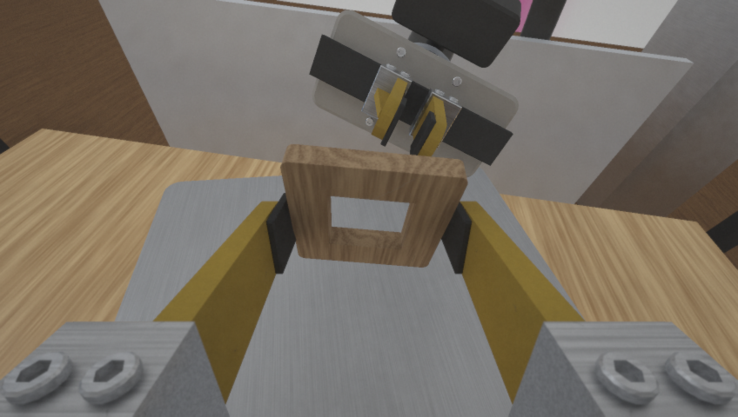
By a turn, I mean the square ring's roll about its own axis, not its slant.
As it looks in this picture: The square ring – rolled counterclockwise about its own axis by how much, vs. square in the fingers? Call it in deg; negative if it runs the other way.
-5
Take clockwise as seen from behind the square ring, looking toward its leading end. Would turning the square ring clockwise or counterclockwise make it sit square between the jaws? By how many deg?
5° counterclockwise
